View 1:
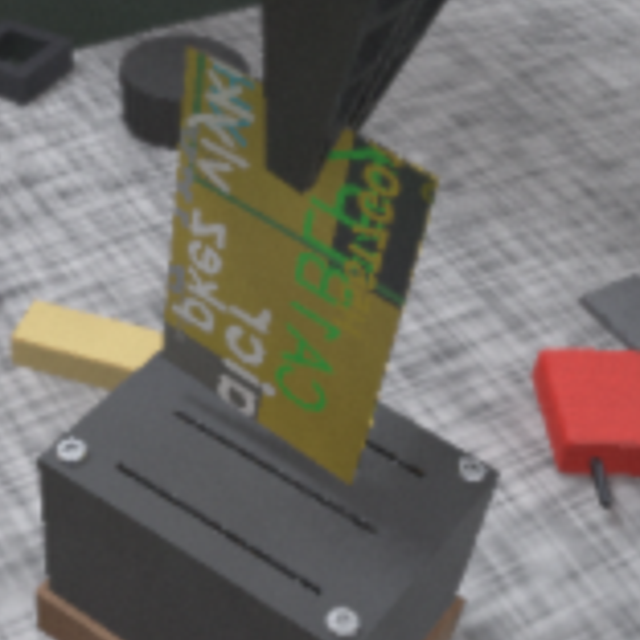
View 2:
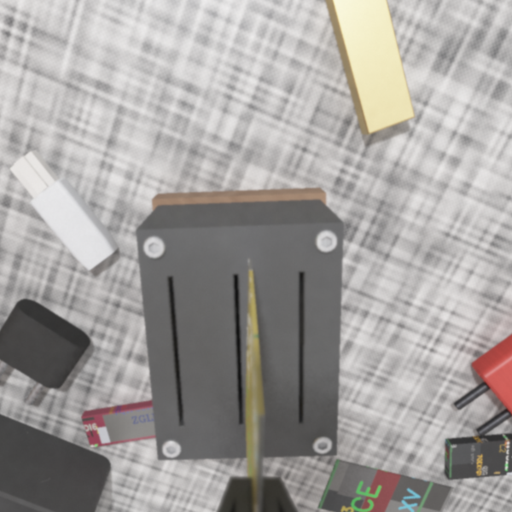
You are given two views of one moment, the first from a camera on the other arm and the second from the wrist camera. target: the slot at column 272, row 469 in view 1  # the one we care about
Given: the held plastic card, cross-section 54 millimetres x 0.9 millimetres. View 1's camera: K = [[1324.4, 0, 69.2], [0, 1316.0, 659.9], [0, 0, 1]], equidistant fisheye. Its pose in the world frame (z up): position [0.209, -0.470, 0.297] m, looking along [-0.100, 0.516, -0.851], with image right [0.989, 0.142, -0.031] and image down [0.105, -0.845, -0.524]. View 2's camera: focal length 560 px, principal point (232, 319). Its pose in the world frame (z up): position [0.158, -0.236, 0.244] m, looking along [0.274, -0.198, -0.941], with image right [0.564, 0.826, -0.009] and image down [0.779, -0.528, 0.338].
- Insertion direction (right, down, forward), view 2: [0.01, -0.34, 0.94]
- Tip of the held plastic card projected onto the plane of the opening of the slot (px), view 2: (247, 330)
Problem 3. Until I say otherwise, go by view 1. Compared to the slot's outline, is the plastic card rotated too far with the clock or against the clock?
with
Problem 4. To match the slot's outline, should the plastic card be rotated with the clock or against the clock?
against
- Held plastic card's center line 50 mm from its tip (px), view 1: (284, 253)
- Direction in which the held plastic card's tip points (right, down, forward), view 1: [-0.01, 0.50, 0.87]
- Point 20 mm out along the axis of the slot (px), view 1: (280, 409)
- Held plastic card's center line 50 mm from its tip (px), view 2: (252, 430)
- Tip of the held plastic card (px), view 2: (248, 340)
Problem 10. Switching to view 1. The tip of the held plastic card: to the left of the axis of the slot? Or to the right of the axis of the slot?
Left
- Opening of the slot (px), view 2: (238, 353)
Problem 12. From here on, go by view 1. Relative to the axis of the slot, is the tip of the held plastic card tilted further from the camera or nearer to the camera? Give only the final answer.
Further
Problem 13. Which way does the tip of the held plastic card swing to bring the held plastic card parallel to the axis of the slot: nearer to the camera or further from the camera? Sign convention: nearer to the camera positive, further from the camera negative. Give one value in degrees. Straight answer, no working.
2
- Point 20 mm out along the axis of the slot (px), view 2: (238, 379)
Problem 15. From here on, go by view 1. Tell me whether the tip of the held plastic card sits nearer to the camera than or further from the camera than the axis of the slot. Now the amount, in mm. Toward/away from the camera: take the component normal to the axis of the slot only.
Further, 6.9 mm
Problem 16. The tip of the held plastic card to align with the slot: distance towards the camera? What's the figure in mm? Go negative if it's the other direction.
6.9
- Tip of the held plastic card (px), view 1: (254, 418)
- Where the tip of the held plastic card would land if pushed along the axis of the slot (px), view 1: (251, 443)
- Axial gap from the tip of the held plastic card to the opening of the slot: 8.5 mm
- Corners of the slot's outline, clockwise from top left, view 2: (233, 277), (238, 277), (243, 422), (239, 422)
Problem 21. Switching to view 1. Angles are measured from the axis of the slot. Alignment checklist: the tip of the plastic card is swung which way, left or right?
left
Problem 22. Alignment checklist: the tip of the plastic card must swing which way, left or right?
right
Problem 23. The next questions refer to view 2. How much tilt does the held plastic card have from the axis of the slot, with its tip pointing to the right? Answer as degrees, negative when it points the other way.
0
